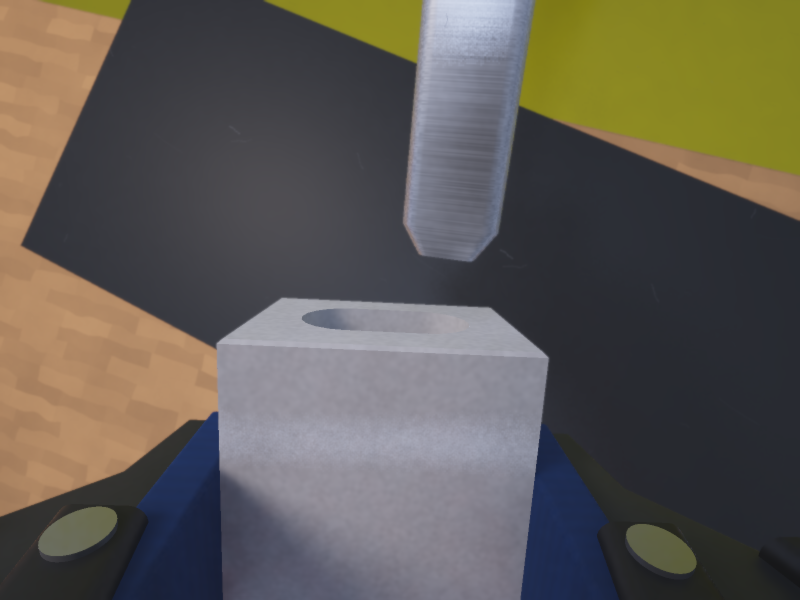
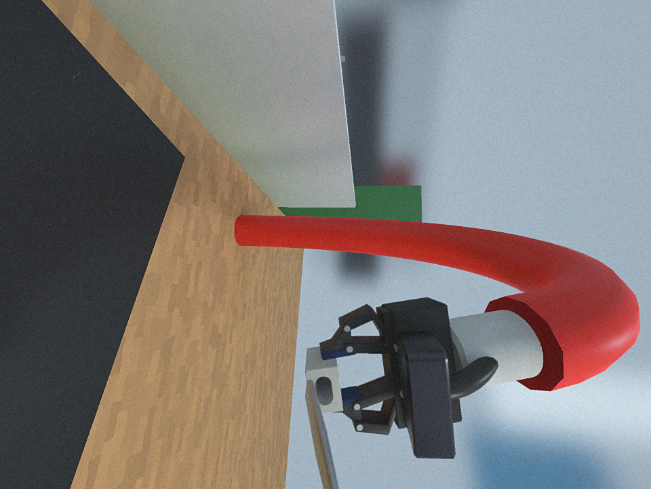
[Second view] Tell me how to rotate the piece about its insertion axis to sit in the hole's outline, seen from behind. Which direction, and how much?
Counterclockwise, 13 degrees
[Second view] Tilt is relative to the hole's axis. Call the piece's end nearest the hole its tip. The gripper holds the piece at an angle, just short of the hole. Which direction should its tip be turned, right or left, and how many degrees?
Right, 8 degrees
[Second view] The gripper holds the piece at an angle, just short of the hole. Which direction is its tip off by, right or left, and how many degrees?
Left, 8 degrees
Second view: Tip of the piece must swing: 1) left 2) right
2
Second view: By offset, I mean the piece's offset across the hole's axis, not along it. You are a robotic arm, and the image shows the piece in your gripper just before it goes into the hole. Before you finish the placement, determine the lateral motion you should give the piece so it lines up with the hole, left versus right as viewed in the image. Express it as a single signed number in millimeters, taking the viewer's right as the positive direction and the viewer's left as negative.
+10.3 mm
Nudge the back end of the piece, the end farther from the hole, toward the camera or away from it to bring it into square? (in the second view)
Away from it
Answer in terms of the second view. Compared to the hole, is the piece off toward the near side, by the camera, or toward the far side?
Toward the near side, 6.7 mm.
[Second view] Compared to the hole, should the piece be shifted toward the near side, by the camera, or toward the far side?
Toward the far side, 6.7 mm.
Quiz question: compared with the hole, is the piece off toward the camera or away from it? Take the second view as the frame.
Toward it
